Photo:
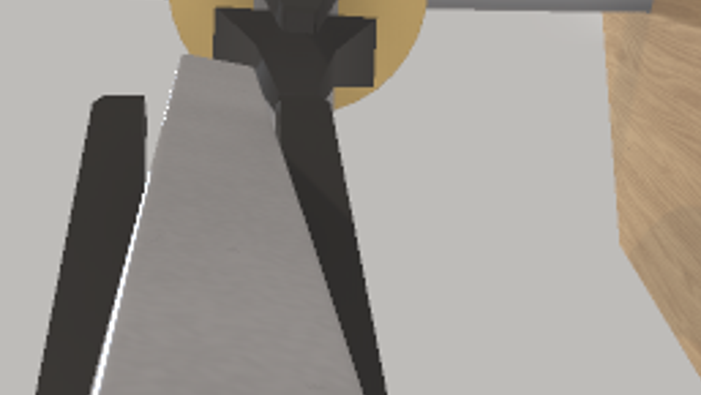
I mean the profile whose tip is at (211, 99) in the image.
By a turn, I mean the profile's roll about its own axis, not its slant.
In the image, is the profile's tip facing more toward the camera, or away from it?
Away
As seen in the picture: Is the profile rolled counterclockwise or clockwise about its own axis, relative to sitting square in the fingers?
Clockwise
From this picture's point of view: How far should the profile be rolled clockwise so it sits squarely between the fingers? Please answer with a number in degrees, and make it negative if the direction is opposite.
-11
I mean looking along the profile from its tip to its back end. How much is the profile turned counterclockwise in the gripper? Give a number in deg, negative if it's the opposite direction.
11
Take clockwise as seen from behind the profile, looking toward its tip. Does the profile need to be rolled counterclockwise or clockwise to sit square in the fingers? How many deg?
Counterclockwise, 11 deg
